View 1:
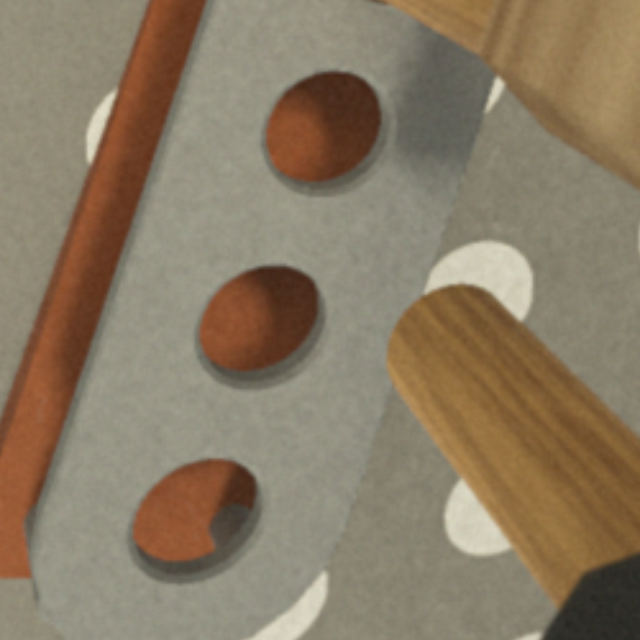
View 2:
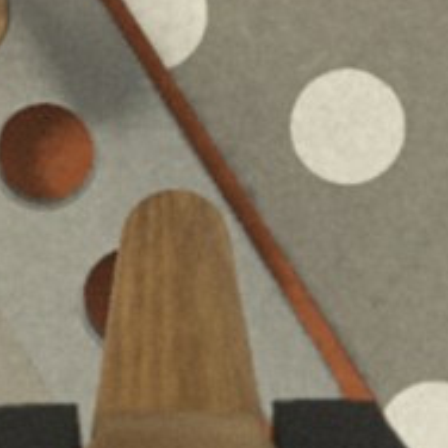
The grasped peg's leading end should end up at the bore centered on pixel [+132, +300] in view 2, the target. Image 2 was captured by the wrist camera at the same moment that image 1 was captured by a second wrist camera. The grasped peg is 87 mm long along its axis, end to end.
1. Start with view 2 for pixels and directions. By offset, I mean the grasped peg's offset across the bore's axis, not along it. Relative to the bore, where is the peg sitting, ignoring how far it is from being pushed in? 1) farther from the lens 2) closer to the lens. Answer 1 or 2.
2
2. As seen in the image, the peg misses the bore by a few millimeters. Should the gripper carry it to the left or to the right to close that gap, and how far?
To the left, 5 mm
